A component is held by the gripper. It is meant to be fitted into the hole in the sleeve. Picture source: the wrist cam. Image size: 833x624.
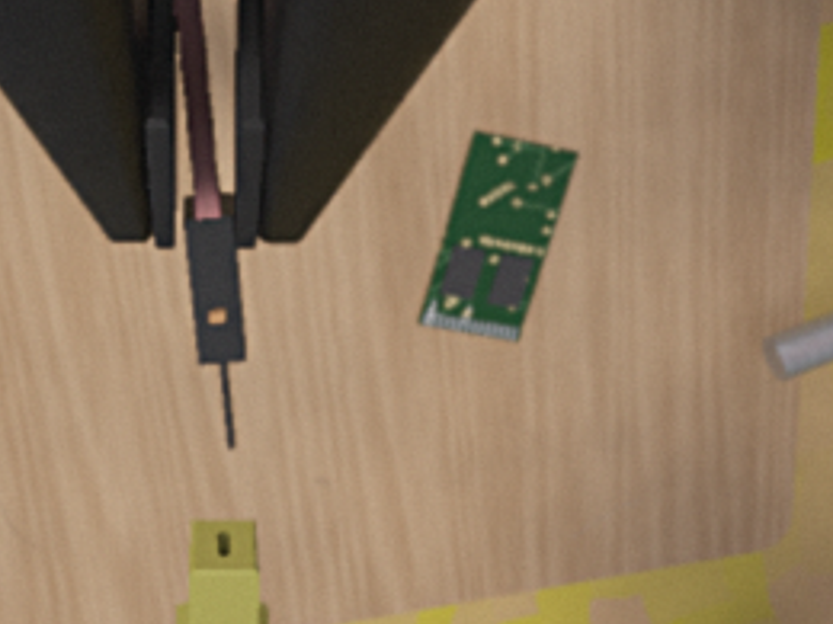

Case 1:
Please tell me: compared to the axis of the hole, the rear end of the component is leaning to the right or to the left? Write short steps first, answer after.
Tip at [231, 440]
30 mm back along its center line: [200, 123]
If it were straight, that would be at [234, 122]
The difference has a component of 33.9 px to the left
At about 12.15 px/mm, that's 33.9 / 12.15 = 2.8 mm
Its rear end leans asin(2.8 / 30) = 5° that way, so its tip points to the right
Final answer: left
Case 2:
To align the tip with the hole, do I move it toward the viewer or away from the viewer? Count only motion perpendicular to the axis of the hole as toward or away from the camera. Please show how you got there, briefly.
Tip at [231, 440], hole at [223, 543]
Gap along the axis ≈ 12.1 mm
Pushed straight in, it lands at [230, 549]
Its miss has a component of 5.7 px toward the viewer
Scale that way ≈ 5.81 px/mm
Offset = 5.7 / 5.81 = 1.0 mm
Final answer: away
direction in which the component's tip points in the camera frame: [0.07, 0.90, 0.44]
